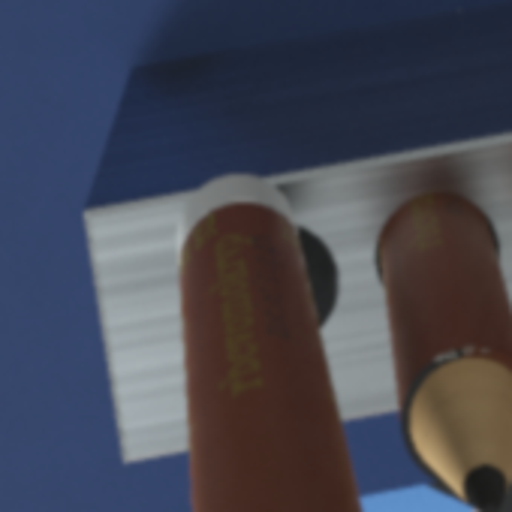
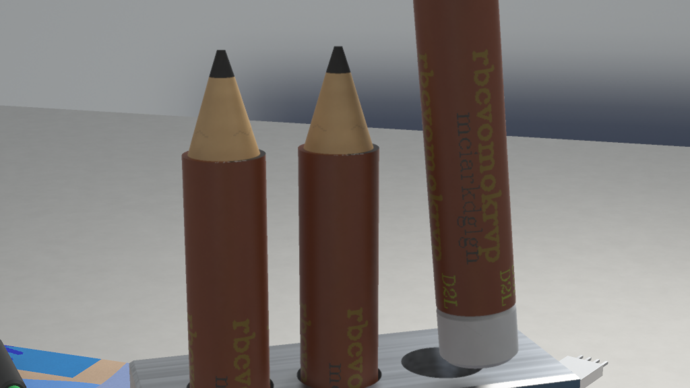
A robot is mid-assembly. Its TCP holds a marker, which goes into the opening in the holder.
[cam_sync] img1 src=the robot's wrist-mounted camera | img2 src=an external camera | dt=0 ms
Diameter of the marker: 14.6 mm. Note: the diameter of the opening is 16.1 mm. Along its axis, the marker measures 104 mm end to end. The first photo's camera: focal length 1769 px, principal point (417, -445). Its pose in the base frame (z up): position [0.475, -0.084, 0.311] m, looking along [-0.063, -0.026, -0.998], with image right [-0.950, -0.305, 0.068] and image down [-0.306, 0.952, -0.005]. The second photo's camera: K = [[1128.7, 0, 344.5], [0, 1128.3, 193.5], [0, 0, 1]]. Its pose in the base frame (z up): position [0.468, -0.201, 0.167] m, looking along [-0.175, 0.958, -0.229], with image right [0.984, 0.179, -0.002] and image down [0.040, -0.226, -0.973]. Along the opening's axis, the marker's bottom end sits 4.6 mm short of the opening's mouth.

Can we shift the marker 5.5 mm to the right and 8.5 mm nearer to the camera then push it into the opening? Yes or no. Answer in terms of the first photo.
No. That move goes the wrong way. Tilt the marker's back end 5° to the left, pivoting on its leading end. Shift the marker 5.5 mm to the right and 8.5 mm further from the camera. Then guide it straight in.
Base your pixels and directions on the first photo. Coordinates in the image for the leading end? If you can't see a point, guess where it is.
(236, 230)
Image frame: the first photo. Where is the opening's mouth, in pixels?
(276, 285)
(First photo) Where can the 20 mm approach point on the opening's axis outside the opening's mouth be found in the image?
(274, 355)
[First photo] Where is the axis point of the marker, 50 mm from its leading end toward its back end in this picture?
(264, 425)
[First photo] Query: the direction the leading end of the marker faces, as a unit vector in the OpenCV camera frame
[-0.16, 0.00, 0.99]
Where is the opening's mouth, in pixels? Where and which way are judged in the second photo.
(442, 362)
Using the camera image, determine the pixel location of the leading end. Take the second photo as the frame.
(479, 355)
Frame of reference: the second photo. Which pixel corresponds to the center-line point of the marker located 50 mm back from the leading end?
(461, 88)
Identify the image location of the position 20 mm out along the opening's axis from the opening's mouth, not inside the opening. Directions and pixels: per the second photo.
(444, 263)
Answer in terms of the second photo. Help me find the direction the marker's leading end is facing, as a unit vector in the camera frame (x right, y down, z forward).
[0.09, 0.97, 0.23]
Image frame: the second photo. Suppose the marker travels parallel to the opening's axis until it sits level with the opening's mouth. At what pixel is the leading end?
(478, 378)
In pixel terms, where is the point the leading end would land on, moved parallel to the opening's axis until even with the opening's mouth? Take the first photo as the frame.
(237, 216)
